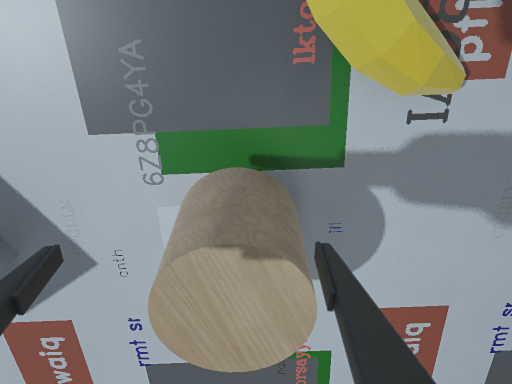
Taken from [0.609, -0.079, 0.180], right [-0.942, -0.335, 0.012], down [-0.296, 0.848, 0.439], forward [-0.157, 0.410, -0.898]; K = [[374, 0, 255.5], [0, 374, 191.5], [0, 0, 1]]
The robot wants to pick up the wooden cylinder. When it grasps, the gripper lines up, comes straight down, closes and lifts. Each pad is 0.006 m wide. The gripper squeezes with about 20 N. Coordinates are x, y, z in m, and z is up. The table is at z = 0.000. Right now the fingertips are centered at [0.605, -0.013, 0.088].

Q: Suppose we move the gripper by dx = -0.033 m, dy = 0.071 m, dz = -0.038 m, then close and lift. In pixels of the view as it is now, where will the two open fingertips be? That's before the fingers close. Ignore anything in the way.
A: [150, 342] and [305, 340]

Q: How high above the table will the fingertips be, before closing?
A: 0.051 m

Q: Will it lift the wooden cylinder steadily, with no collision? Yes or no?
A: No

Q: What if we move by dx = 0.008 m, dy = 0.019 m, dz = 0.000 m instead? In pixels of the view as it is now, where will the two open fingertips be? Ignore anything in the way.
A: [28, 293] and [266, 291]

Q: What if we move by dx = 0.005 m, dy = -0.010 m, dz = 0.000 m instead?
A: [48, 220] and [312, 217]
